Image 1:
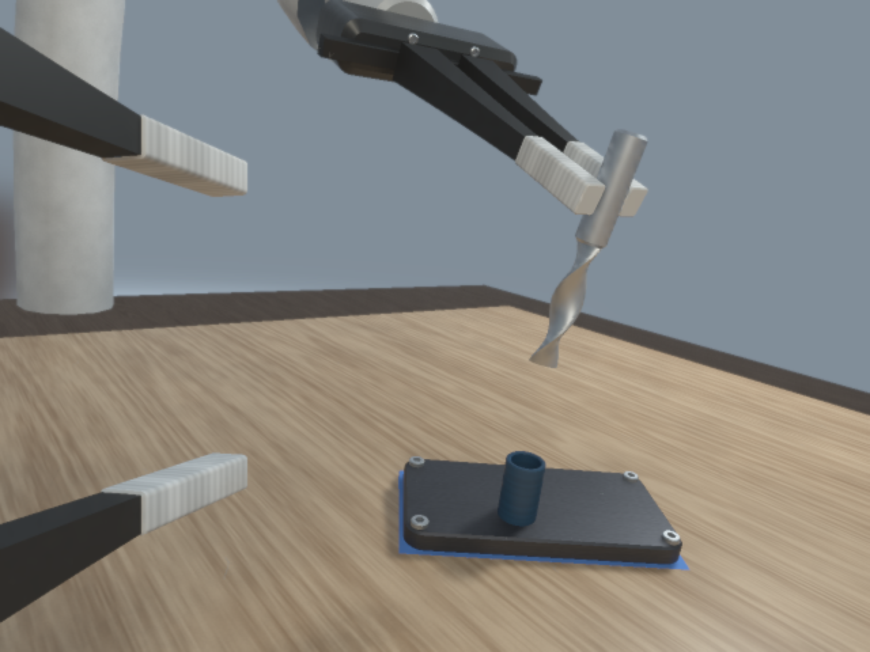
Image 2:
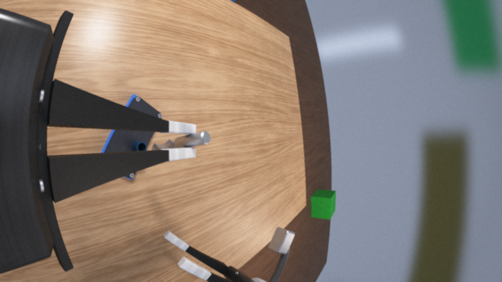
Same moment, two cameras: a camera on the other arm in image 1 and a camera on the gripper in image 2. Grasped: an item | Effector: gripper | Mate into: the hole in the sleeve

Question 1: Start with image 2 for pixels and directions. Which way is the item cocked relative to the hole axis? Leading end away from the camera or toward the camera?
Toward
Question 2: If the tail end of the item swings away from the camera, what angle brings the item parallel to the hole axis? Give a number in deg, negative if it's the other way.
-6.2
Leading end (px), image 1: (543, 363)
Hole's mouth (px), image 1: (526, 460)
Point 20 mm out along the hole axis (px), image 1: (534, 414)
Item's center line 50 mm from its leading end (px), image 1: (592, 236)
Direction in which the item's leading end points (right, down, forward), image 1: [-0.29, 0.90, 0.31]
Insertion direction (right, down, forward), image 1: [-0.11, 0.95, 0.29]
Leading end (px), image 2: (153, 148)
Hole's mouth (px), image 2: (141, 147)
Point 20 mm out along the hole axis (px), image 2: (147, 147)
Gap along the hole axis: 41 mm
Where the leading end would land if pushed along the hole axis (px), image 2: (141, 147)
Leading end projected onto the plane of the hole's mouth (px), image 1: (526, 460)
